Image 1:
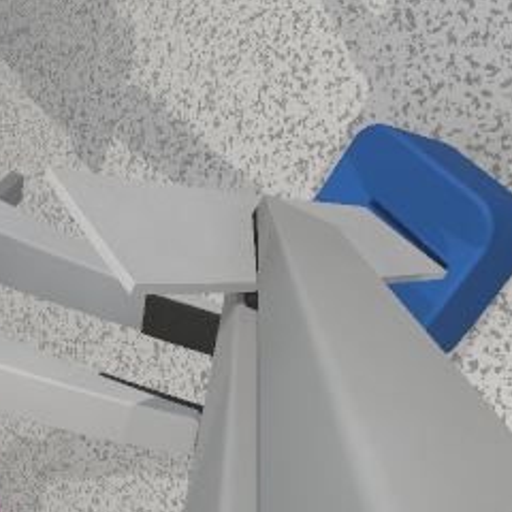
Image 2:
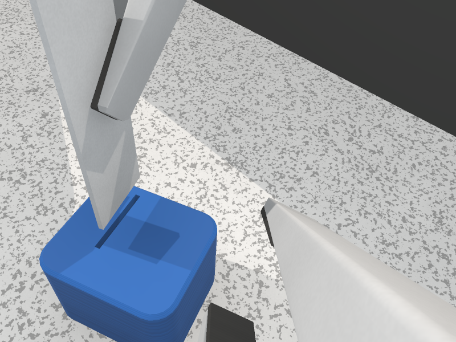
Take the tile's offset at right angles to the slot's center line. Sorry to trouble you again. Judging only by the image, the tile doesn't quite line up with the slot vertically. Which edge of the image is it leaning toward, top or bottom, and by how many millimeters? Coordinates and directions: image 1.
Bottom, 2.1 mm

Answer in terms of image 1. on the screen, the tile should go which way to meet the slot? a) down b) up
b

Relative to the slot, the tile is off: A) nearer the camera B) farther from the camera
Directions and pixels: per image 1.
A

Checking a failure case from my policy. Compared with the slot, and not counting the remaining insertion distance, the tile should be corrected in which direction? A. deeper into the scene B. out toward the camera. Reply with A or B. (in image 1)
A

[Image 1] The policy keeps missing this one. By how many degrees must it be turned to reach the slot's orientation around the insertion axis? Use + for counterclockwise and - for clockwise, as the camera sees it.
-4°

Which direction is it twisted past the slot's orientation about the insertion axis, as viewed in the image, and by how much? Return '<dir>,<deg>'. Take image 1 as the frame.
counterclockwise,4
